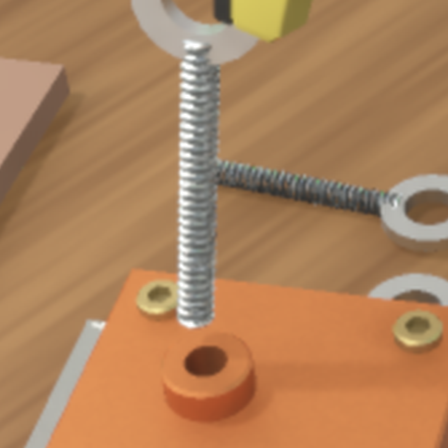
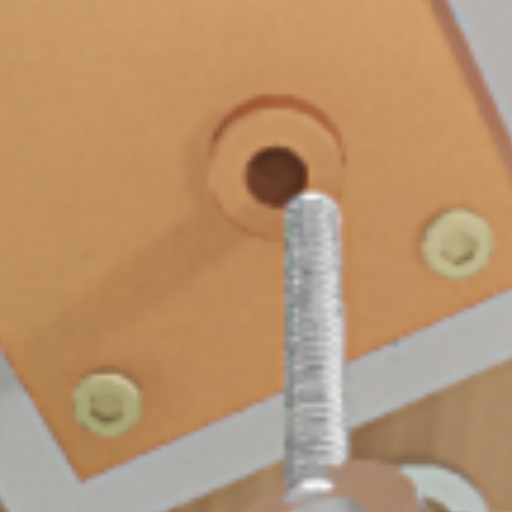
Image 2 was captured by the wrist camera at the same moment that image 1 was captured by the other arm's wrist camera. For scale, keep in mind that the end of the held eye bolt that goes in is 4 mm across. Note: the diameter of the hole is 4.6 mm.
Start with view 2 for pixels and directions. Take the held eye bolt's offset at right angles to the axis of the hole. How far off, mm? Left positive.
-2.6 mm
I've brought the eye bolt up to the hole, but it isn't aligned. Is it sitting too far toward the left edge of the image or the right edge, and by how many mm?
The right edge, 2.6 mm
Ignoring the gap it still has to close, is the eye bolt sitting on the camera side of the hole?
No
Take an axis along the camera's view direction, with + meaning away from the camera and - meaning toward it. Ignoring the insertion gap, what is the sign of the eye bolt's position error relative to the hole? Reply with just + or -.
+
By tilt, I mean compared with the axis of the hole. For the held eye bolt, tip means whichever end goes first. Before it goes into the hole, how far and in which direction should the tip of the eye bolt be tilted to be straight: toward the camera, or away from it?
13° away from the camera
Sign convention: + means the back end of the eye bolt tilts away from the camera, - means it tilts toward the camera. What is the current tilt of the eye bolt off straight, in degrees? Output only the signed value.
+13
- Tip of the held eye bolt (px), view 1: (195, 319)
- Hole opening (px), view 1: (205, 361)
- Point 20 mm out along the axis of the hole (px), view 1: (180, 218)
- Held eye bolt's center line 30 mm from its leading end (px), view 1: (200, 64)
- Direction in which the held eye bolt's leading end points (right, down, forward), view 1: [-0.04, 0.87, 0.49]
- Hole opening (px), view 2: (276, 177)
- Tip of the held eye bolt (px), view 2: (311, 215)
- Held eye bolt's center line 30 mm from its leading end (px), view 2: (316, 478)
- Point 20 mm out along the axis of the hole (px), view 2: (270, 274)
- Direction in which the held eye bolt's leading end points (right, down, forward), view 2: [-0.05, -0.64, 0.77]
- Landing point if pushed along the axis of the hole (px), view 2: (312, 200)
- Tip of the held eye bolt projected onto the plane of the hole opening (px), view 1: (199, 341)
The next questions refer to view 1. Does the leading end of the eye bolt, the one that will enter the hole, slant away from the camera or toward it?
toward
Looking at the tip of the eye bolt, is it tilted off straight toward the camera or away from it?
Toward
